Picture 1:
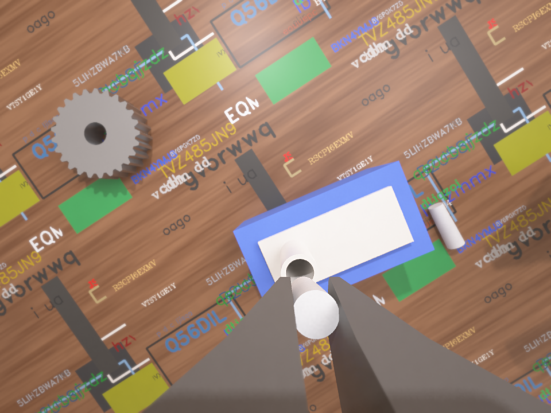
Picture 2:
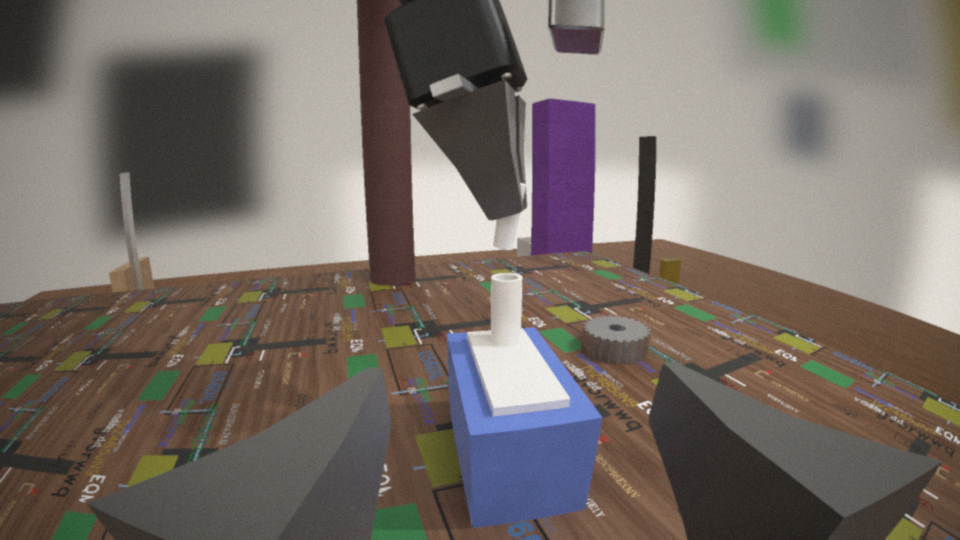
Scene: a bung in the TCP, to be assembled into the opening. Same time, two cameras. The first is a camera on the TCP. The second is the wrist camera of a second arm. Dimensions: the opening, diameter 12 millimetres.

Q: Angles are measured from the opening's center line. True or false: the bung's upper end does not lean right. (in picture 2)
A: false
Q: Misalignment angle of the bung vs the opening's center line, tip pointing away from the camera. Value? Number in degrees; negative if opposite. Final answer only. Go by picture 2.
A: 1
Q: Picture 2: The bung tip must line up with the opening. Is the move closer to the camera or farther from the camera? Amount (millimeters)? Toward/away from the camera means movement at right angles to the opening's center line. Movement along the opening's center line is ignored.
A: 0.4 mm closer
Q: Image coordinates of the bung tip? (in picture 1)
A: [303, 290]
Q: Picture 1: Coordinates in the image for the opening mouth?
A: [299, 272]
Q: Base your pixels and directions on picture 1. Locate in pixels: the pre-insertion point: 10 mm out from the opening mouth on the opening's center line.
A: [302, 280]
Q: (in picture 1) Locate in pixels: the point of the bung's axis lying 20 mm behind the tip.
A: [309, 303]
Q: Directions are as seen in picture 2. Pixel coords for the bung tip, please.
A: [502, 247]
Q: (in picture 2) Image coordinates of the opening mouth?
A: [506, 277]
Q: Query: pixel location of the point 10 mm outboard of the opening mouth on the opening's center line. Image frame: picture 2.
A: [507, 258]
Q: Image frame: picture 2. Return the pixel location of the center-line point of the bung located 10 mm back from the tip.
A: [506, 227]
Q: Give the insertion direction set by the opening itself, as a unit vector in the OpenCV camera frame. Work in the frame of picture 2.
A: [0.00, 0.97, 0.25]
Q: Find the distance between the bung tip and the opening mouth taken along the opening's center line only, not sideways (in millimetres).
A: 15.6
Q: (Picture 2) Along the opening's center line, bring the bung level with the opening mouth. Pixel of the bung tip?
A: [502, 277]
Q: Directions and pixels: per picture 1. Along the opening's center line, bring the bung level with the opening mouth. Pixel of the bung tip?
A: [299, 277]
